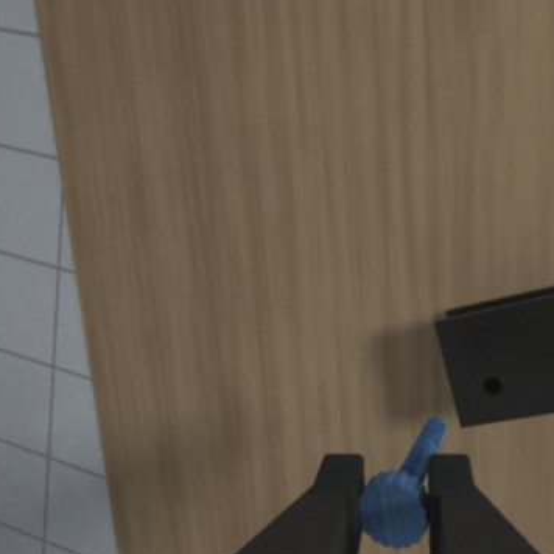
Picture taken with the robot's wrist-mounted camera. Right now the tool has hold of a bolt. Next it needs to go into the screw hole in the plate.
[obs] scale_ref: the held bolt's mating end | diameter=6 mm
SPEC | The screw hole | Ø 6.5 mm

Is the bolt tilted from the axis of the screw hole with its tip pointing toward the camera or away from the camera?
Toward

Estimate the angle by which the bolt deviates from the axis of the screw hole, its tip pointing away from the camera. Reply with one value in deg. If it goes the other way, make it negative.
-4

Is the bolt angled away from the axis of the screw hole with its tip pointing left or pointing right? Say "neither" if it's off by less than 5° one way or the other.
neither

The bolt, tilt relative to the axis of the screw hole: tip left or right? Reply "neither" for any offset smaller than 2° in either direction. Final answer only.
neither
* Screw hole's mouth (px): [492, 386]
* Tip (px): [436, 426]
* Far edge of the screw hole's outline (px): [489, 394]
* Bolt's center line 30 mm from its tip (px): [404, 489]
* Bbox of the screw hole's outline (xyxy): [482, 377, 501, 395]
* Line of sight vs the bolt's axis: 29°
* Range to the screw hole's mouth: 17.0 cm
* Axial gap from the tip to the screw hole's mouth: 4.10 cm
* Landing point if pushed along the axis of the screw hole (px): [458, 380]
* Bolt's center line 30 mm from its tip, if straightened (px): [410, 482]
